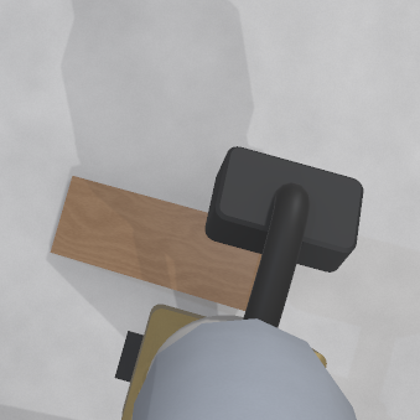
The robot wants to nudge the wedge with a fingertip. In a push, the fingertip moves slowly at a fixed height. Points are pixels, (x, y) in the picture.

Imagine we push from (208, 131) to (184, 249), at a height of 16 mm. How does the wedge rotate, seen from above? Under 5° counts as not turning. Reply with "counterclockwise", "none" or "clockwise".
none

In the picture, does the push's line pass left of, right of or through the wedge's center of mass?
Through it

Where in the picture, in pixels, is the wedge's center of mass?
(183, 249)
